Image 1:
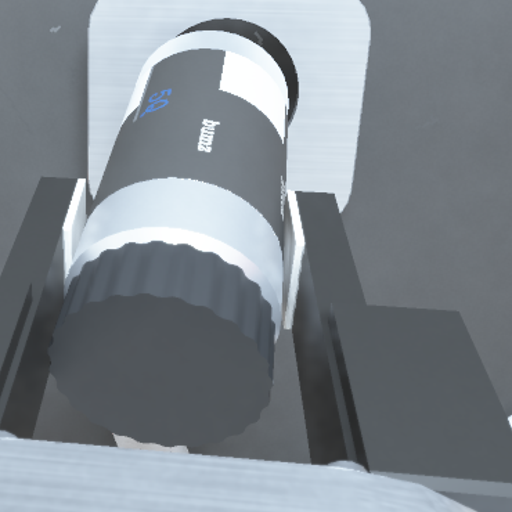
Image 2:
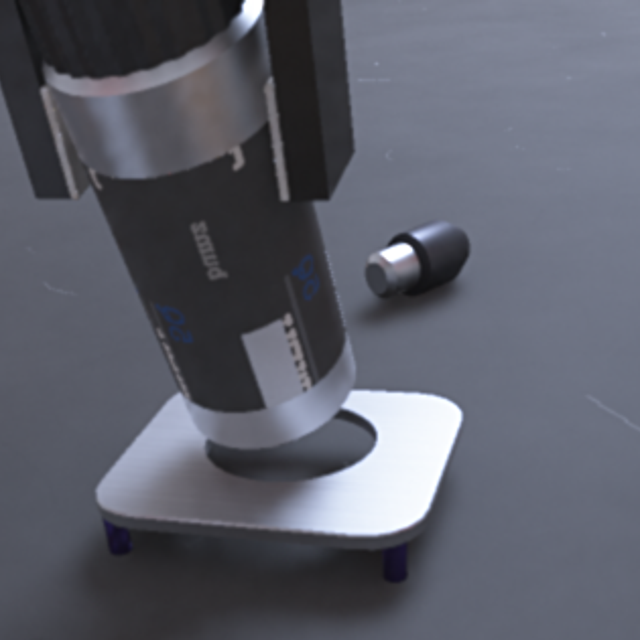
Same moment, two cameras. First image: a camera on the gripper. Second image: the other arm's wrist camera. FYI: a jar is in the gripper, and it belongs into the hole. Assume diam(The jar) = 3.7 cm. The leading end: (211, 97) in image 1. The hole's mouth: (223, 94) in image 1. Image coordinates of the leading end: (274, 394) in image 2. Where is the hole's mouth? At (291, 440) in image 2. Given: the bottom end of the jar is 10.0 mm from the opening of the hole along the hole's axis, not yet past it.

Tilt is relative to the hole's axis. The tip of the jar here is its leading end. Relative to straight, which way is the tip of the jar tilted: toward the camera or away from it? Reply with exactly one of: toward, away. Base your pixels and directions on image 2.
away
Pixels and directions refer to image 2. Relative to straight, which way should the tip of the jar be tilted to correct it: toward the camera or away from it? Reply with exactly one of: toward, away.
toward
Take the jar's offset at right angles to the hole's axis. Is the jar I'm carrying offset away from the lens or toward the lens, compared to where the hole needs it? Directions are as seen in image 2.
It's offset away from the lens.
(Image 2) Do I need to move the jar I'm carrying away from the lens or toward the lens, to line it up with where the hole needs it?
I need to move it toward the lens.
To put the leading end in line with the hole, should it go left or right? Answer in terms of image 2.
Right
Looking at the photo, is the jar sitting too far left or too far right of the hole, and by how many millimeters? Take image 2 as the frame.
Too far left, 3 mm
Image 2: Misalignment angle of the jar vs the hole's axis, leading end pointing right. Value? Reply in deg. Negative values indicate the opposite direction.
+11
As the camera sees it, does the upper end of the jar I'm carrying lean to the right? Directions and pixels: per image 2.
No
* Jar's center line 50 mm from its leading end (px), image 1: (187, 221)
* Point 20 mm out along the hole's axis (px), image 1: (226, 110)
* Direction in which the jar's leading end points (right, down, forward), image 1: [0.20, -0.60, 0.78]
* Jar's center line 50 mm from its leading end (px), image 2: (200, 178)
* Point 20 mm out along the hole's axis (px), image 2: (284, 352)
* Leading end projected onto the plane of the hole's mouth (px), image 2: (277, 436)
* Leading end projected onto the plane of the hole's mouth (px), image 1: (210, 89)
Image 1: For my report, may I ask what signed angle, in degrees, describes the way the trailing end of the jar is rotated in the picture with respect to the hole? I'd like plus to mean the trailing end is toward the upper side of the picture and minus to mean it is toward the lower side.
-18°
